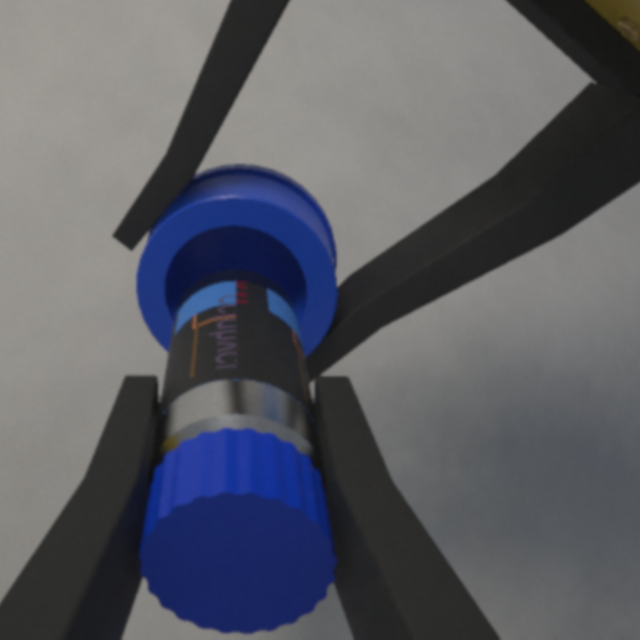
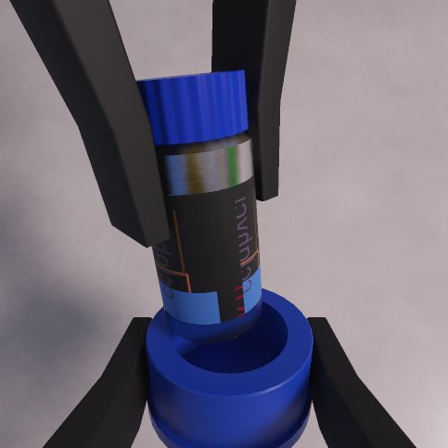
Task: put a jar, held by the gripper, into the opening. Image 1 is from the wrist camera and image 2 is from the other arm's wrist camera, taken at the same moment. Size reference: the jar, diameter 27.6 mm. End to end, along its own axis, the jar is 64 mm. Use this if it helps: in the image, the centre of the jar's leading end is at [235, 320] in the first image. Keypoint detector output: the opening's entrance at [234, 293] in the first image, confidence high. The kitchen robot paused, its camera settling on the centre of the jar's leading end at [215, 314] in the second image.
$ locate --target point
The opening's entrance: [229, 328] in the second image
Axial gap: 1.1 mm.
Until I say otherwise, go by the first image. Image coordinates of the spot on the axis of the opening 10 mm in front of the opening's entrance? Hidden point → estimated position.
[231, 313]
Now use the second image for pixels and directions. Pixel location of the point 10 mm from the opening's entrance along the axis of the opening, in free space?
[229, 298]
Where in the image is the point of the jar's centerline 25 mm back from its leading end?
[205, 236]
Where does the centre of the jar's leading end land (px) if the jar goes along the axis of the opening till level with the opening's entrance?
[215, 317]
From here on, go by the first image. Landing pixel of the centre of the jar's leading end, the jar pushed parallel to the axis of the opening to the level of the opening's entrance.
[235, 317]
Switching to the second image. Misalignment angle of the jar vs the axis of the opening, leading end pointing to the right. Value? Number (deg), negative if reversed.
5
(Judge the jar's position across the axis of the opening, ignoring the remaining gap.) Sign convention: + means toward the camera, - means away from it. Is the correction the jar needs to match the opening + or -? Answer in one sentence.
The correction is +.
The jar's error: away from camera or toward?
Away from the camera.
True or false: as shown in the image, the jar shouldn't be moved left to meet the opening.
True
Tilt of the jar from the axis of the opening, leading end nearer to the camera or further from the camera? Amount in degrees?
0 degrees
